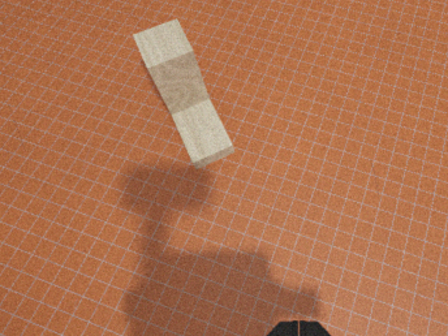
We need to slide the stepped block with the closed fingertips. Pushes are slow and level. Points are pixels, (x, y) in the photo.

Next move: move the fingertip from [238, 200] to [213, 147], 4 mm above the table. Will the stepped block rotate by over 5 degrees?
No
